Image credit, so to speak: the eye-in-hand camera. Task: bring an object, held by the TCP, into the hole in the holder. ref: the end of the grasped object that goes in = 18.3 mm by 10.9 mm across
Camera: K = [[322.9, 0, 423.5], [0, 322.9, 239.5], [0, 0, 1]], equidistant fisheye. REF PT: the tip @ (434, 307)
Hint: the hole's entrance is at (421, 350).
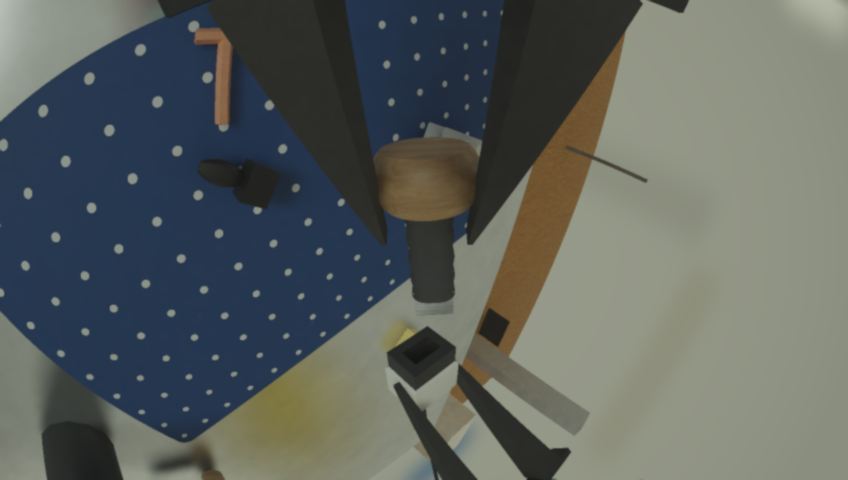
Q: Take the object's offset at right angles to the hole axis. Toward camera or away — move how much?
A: 3 mm toward the camera.
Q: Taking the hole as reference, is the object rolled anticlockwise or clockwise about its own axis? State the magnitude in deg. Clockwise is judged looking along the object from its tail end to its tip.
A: 42.9° clockwise
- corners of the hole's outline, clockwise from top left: (401, 353), (427, 336), (441, 346), (415, 365)
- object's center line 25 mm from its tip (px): (432, 267)
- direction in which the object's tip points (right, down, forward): [0.06, 0.86, 0.51]
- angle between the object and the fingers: 33.8°
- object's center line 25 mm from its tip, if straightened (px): (434, 266)
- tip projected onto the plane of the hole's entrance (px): (433, 345)
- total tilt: 3.0°
